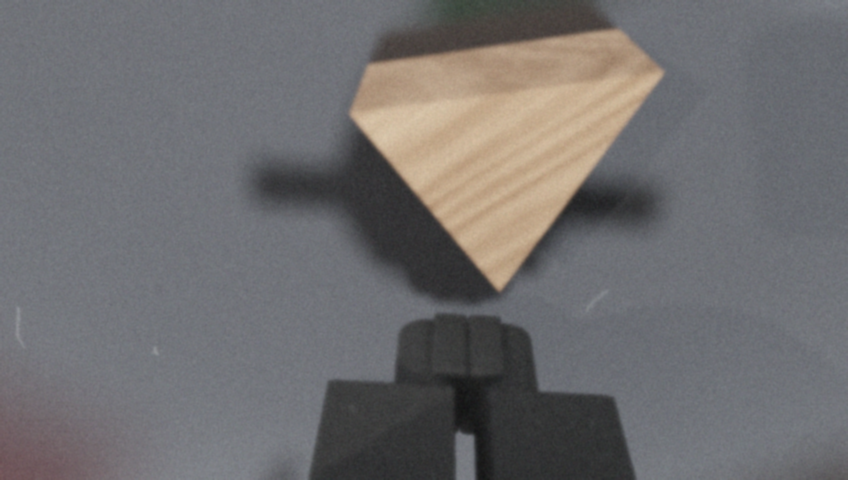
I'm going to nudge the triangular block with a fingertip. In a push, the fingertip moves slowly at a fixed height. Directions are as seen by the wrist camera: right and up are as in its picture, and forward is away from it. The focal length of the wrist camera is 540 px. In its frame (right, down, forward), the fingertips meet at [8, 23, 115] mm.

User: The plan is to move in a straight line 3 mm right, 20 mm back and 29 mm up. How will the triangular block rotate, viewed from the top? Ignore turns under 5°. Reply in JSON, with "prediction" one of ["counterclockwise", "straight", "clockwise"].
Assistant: {"prediction": "counterclockwise"}

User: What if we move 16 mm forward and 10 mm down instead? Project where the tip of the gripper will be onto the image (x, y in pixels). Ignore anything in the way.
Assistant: [458, 374]

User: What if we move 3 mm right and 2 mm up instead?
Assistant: [476, 338]
